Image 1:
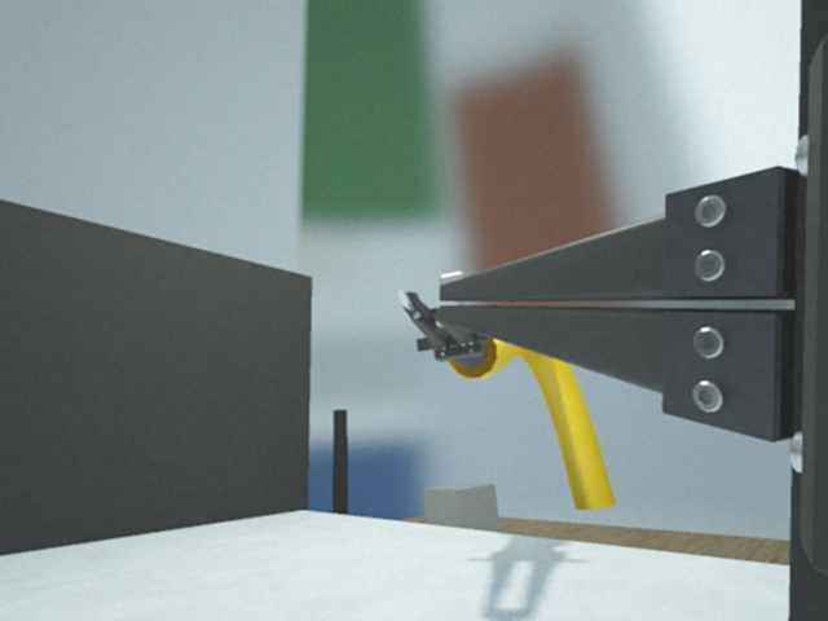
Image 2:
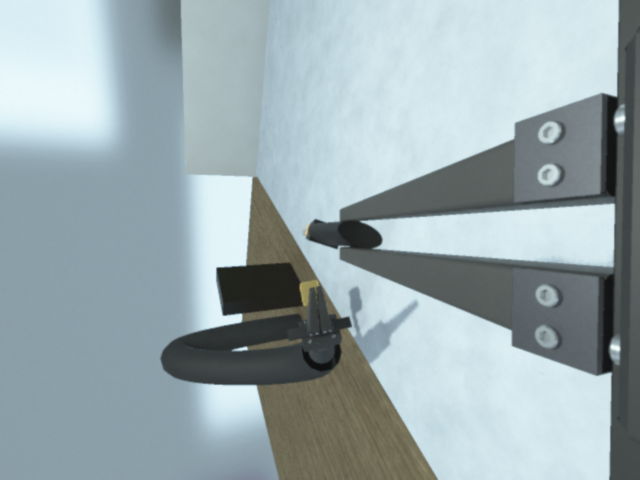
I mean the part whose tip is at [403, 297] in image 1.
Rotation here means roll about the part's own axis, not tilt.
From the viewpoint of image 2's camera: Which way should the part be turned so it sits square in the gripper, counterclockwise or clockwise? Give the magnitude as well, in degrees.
counterclockwise, 17°

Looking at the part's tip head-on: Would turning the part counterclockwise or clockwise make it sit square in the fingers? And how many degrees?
clockwise, 17°

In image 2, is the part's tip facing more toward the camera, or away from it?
away
